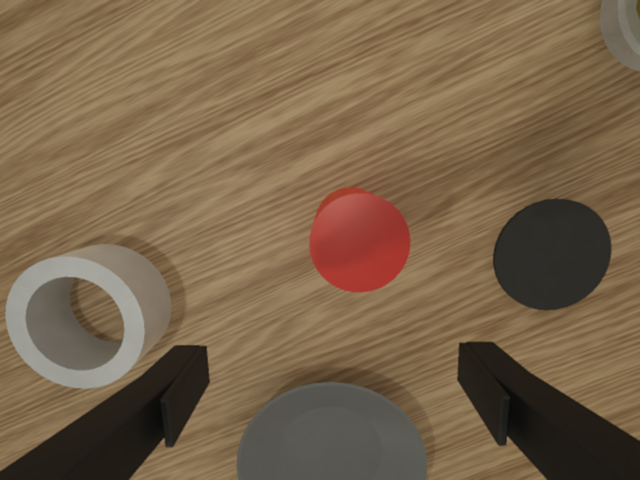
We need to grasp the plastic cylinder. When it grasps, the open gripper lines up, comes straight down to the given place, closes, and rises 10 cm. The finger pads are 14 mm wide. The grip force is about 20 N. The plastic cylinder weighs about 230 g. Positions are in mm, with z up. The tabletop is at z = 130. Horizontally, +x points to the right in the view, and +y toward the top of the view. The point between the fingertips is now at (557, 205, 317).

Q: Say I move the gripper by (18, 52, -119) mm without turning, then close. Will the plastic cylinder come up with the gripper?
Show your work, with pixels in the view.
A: Open fingertips: (292, 195) and (426, 192)
Their height above the table: 68 mm
Way in: clear.
The fingers overlap it by 29 mm from their tips.
They meet a corner or a slope.
That's too steep for friction to hold.
Answer: No
